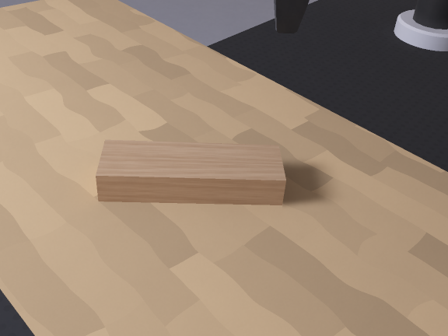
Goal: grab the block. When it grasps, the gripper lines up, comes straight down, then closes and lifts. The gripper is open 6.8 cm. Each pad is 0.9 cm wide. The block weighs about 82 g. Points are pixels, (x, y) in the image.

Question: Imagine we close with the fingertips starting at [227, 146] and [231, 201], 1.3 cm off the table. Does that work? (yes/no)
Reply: yes
